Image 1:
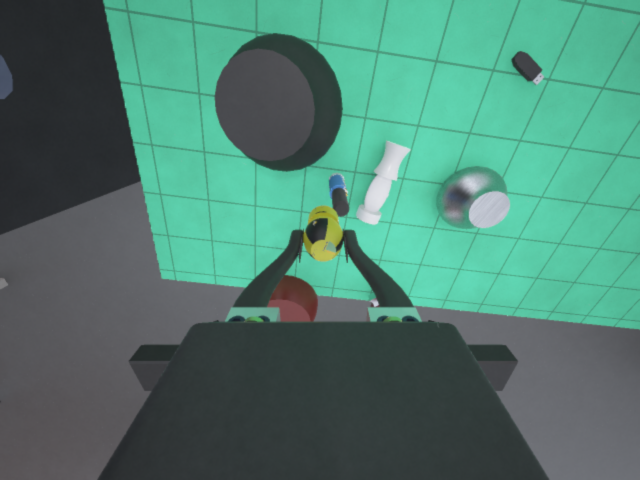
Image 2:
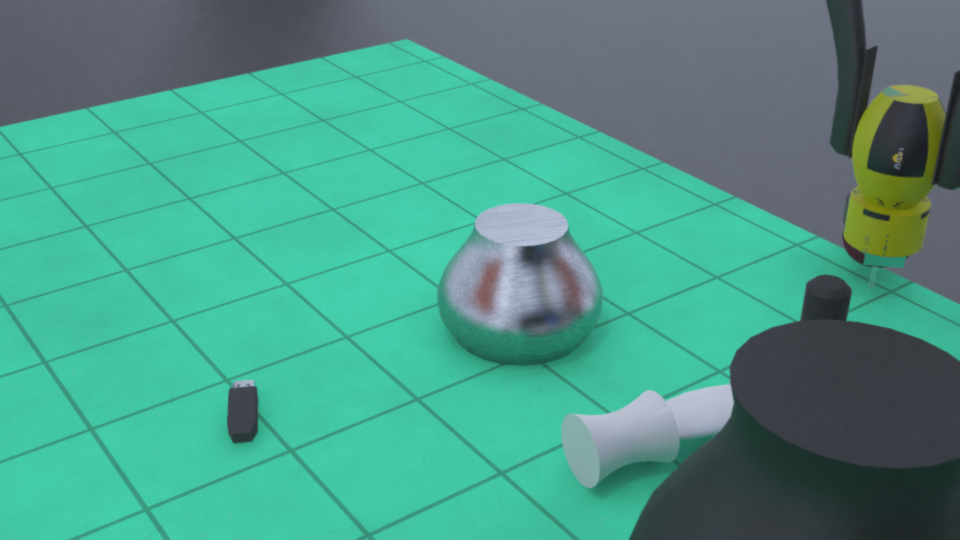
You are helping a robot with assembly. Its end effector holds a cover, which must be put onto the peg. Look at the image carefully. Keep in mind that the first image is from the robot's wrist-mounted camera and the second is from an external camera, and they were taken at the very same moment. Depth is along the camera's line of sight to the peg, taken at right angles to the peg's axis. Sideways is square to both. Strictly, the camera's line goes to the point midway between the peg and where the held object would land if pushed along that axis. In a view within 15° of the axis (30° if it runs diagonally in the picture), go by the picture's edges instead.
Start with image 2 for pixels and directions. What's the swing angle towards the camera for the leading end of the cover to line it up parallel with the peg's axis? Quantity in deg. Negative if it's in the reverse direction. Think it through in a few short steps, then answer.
If it were straight, the cover would be seen about 64° from end-on
It's seen about 64° from end-on
Its rear end leans 64 - 64 = 0°
Answer: 0
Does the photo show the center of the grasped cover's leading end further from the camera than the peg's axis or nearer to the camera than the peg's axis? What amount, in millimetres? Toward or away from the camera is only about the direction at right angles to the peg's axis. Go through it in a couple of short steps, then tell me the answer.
Image 2: leading end at (882, 240), peg at (829, 282)
Image 1: leading end at (323, 219), peg at (341, 209)
Let g be the gap along the axis, d the offset away from image 2's camera, and s the offset to the right in image 2
s ≈ 11.9 mm
In image 2 it looks 13.9 mm out along the axis: 0.88 g + 0.48 d - 0.01 s = 13.9
In image 1 it looks 4.4 mm out along the axis: 0.37 g + 0.89 d + 0.26 s = 4.4
Solving: g = 19.6 mm, d = -6.7 mm
Answer: 6.7 mm nearer
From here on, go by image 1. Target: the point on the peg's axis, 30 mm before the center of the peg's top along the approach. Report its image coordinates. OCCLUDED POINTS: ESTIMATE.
(343, 226)
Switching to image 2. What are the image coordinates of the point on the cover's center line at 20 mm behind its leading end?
(895, 173)
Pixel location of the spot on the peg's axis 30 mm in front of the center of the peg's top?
(846, 189)
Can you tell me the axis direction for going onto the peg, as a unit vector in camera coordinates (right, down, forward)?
[0.00, 0.87, 0.49]
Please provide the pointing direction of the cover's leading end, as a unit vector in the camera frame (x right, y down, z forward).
[0.00, 0.87, 0.49]
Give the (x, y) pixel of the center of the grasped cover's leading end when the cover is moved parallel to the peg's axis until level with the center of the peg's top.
(870, 300)
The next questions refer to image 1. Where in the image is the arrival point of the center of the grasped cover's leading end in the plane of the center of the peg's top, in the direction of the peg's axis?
(323, 209)
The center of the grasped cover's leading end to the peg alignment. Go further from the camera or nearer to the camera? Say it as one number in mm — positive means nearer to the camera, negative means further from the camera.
-1.7
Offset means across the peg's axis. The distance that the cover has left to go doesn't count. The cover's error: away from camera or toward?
Toward the camera.
